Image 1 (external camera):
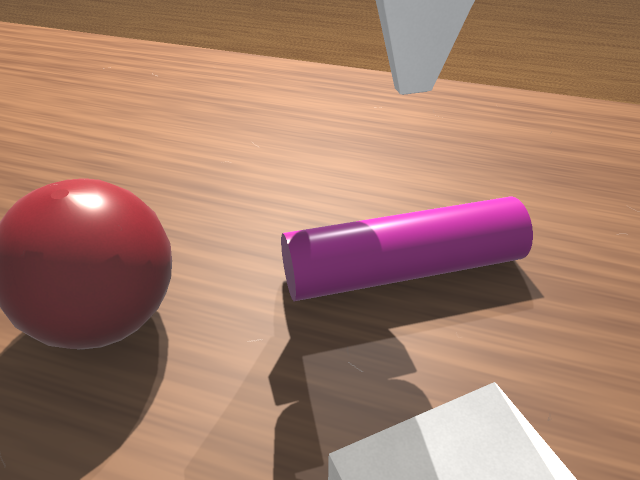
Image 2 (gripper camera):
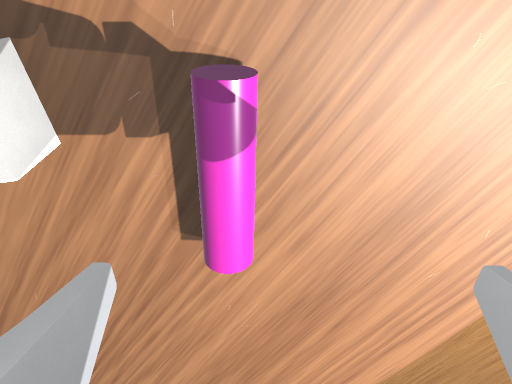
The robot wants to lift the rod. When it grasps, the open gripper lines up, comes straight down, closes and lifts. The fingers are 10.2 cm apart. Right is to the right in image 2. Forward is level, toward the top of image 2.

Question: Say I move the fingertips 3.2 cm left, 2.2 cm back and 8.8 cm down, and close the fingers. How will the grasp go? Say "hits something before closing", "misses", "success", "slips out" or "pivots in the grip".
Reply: success

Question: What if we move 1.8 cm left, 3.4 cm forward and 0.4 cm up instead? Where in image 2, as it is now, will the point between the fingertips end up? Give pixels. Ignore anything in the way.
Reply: [222, 175]

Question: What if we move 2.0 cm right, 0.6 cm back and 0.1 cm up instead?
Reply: [362, 293]

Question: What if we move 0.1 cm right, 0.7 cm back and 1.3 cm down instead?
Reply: [291, 260]

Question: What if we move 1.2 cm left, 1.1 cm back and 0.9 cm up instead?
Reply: [253, 328]

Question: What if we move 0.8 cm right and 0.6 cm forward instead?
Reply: [326, 258]

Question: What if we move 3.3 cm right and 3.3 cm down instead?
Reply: [378, 209]

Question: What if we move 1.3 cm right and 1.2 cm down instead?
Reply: [335, 248]
